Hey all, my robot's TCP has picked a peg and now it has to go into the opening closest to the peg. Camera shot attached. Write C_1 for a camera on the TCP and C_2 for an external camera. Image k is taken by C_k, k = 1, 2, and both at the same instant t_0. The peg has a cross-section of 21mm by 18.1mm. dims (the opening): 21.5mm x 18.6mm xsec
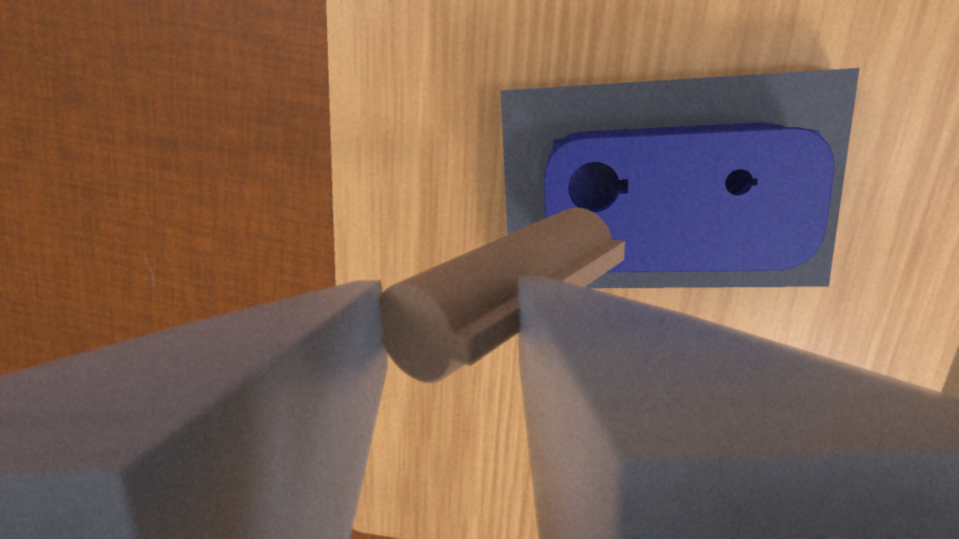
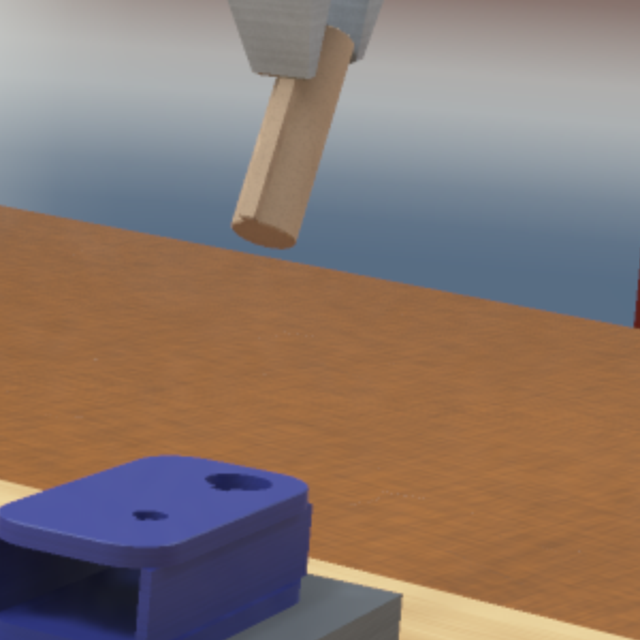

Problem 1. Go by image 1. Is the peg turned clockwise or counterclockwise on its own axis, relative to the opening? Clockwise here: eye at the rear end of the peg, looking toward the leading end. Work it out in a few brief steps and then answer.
Across its leading end, its midline runs from (579, 273) to (581, 209)
Matched to the opening, that would run from (580, 274) to (580, 209)
So it's rolled about 2° clockwise
So: Clockwise

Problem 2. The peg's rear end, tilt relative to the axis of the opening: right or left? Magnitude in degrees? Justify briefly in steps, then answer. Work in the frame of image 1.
Leading end at (580, 242)
50 mm back along its center line: (453, 312)
If it were straight, that would be at (588, 323)
The difference has a component of 137.5 px left
At about 5.72 px/mm, that's 137.5 / 5.72 = 24.0 mm
Its rear end leans asin(24.0 / 50) = 29° that way, so its leading end points right
So: 29° left

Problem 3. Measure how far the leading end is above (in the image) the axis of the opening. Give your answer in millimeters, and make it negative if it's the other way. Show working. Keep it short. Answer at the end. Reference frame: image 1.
Leading end at (580, 242), opening at (593, 187)
Gap along the axis ≈ 66.2 mm
Pushed straight in, it lands at (575, 194)
Its miss has a component of 7.0 px toward the bottom of the picture
Scale that way ≈ 2.72 px/mm
Offset = 7.0 / 2.72 = 2.6 mm
So: -2.6

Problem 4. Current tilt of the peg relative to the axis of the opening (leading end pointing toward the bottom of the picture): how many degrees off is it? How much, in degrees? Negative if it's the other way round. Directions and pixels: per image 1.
-2
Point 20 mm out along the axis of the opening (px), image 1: (597, 198)
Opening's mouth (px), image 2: (239, 481)
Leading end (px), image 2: (262, 235)
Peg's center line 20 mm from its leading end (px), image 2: (282, 169)
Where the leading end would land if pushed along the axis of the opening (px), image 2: (242, 476)
